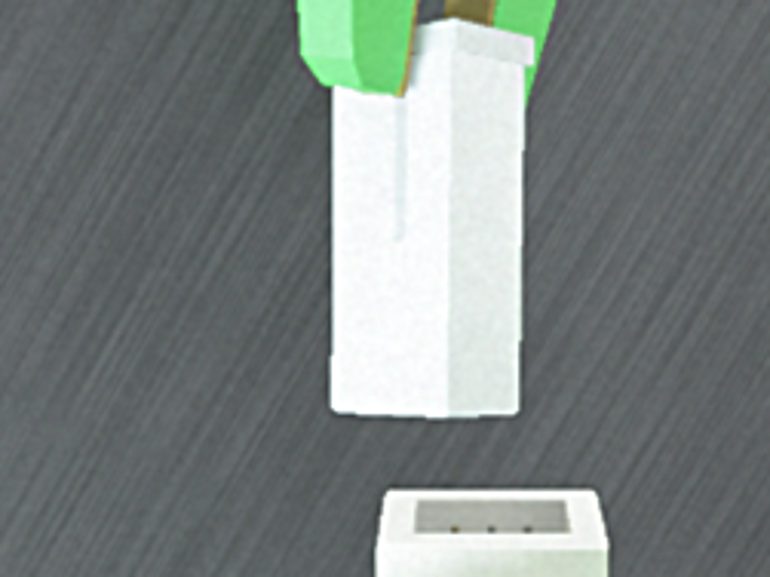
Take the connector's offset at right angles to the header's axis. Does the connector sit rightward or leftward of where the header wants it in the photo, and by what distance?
Leftward, 5.3 mm

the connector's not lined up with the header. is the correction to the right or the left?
to the right

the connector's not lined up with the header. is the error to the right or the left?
to the left

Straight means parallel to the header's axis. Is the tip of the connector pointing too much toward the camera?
Yes
